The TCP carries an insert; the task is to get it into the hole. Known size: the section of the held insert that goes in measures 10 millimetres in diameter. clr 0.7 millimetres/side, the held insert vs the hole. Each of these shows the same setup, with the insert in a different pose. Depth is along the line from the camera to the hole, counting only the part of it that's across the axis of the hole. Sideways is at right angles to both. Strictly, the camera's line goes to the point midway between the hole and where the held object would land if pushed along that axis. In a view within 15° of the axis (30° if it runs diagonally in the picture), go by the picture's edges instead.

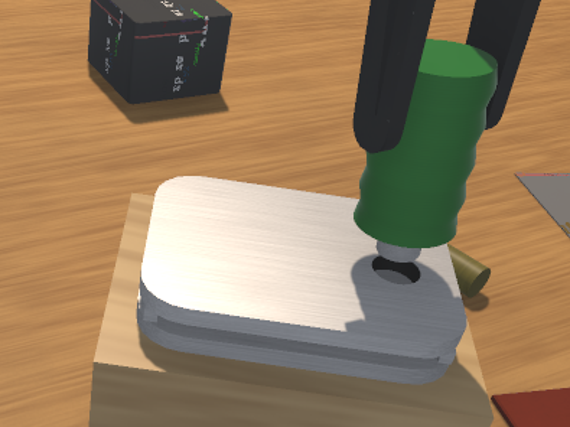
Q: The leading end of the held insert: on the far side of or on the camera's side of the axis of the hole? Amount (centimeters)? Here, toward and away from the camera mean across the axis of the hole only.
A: Far side, 0.1 cm
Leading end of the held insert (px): x=397, y=251
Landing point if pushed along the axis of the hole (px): x=392, y=265

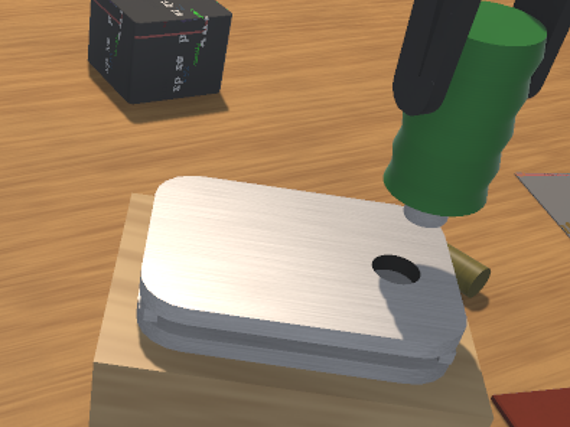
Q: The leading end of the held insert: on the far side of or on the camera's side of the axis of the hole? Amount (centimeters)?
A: Far side, 0.6 cm
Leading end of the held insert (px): x=424, y=215
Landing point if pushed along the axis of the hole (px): x=408, y=258

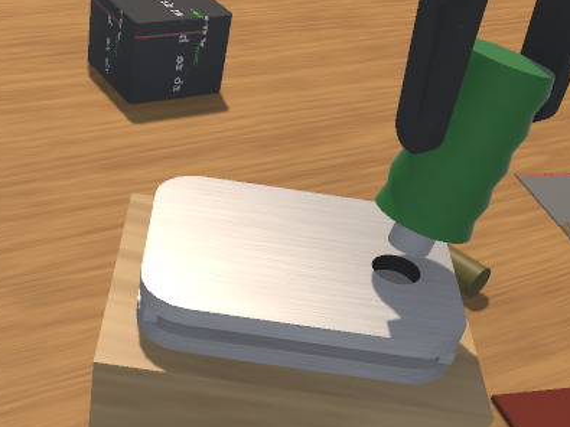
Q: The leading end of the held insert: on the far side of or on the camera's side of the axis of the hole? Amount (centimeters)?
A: Far side, 0.2 cm
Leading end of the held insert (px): x=407, y=246
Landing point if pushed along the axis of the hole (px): x=400, y=266

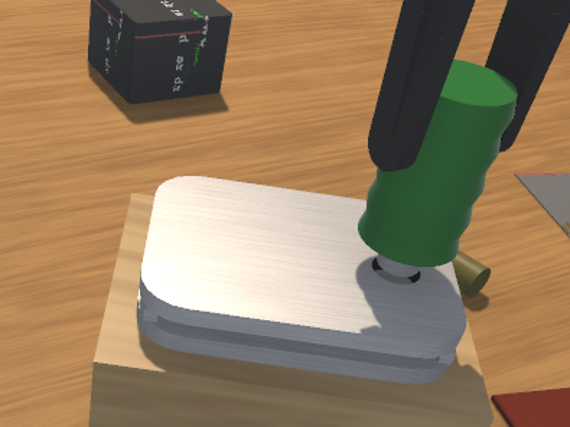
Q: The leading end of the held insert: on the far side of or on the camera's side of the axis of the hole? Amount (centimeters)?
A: 0.0 cm
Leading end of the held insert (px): x=397, y=264
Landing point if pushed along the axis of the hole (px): x=396, y=268

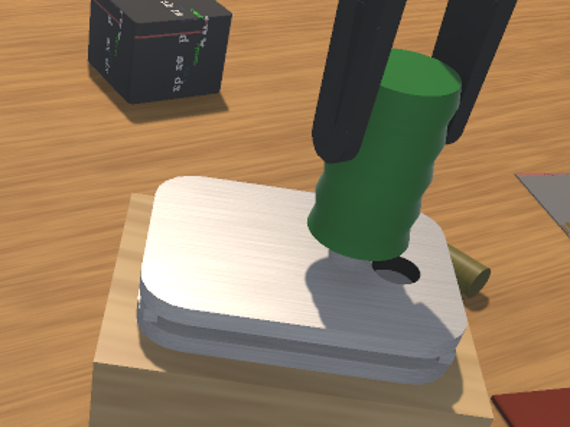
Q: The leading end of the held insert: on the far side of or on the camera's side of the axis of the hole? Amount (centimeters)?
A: Camera's side, 0.5 cm
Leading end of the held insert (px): x=349, y=258
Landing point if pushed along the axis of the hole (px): x=346, y=267

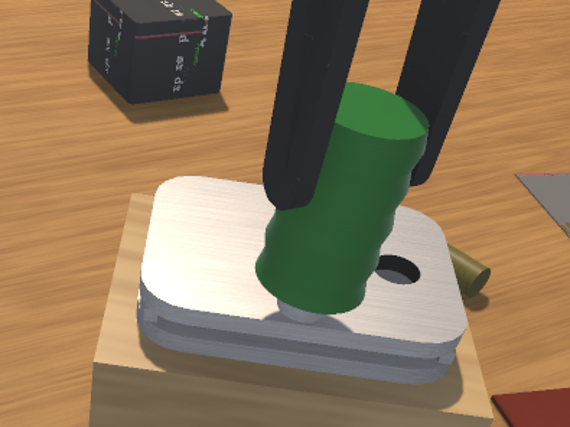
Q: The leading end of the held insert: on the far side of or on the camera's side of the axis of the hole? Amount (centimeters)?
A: Camera's side, 2.9 cm
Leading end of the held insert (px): x=299, y=307
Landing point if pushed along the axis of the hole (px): x=296, y=320
